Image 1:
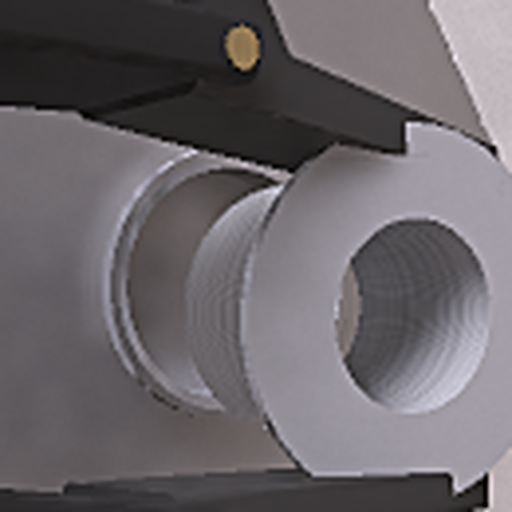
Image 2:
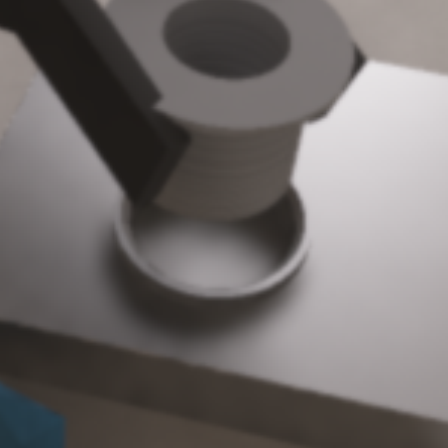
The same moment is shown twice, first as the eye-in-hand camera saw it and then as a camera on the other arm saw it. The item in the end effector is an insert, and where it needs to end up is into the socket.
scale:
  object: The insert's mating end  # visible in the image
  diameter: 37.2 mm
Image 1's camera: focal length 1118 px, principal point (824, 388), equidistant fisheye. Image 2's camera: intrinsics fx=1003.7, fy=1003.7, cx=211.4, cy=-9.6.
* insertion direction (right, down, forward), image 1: [-0.82, -0.10, 0.56]
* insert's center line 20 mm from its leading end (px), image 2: (219, 85)
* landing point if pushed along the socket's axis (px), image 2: (203, 218)
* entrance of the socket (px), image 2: (213, 211)
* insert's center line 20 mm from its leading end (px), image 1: (361, 312)
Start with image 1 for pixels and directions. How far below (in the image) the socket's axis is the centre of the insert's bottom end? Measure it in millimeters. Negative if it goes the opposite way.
3
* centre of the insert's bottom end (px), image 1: (292, 308)
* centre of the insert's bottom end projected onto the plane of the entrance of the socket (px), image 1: (233, 302)
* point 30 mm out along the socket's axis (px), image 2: (224, 118)
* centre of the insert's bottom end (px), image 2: (209, 152)
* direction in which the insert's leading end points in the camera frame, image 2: [-0.10, 0.79, 0.61]
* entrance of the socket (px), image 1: (235, 283)
